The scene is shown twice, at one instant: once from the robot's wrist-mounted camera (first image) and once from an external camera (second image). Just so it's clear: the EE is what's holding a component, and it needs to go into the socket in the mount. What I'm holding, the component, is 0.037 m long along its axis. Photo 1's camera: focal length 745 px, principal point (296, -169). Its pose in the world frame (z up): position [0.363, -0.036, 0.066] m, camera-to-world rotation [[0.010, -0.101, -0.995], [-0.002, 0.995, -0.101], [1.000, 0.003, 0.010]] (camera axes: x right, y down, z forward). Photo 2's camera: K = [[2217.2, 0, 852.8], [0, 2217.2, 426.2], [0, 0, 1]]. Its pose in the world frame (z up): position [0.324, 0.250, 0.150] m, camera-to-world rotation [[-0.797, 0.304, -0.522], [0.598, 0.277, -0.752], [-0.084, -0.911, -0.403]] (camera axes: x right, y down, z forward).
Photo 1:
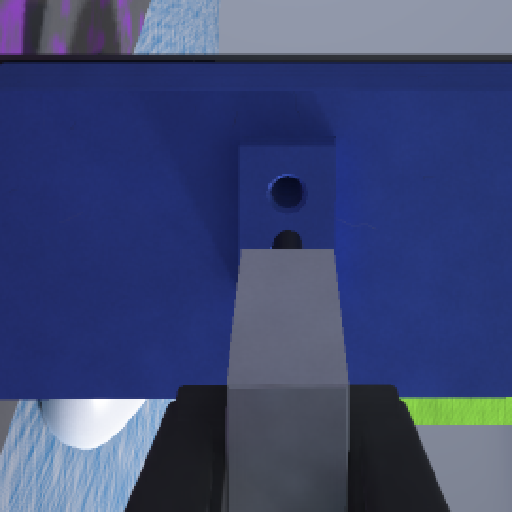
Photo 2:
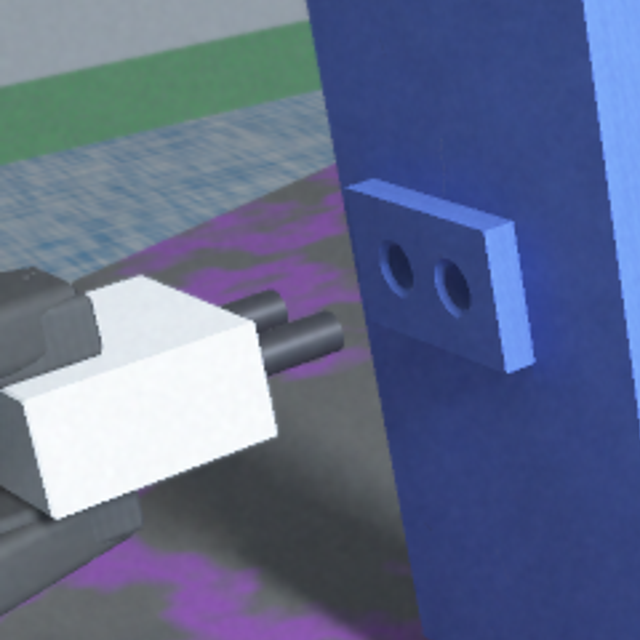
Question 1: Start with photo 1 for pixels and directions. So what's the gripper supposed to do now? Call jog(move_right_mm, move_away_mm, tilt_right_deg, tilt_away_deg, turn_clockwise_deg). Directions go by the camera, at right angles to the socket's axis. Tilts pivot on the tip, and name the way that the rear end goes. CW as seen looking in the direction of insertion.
jog(-0.1, 0.0, 0, 0, 0)
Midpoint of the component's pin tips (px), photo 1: (287, 283)
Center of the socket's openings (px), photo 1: (287, 227)
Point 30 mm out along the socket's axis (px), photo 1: (286, 345)
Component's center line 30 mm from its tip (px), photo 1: (287, 443)
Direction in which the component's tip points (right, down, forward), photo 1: [-0.01, -0.02, 1.00]
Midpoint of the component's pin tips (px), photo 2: (304, 319)
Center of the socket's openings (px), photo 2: (423, 278)
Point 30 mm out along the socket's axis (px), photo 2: (192, 359)
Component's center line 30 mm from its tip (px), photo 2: (53, 406)
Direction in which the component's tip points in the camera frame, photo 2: [0.72, -0.33, 0.61]
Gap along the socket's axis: 16 mm
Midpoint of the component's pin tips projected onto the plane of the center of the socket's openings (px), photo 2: (424, 277)
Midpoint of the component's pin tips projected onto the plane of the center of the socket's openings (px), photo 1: (287, 227)
